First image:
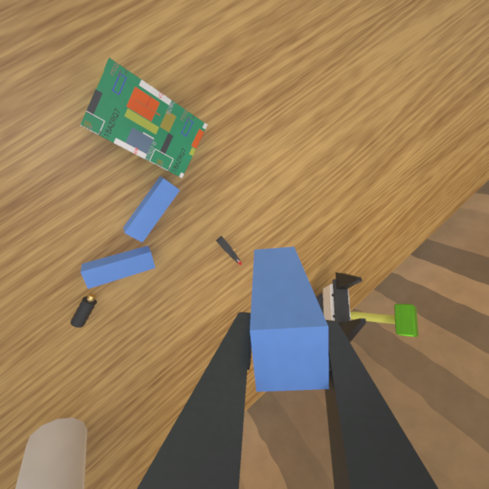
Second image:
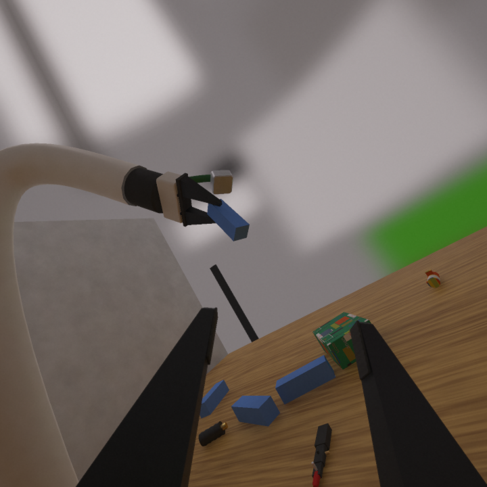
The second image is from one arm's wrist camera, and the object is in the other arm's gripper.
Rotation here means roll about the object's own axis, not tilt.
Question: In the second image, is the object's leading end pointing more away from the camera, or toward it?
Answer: Toward
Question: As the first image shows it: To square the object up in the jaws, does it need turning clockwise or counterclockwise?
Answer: Clockwise
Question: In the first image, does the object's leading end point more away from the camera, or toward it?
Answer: Away
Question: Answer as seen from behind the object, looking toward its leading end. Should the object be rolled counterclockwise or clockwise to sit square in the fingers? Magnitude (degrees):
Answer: 10° clockwise
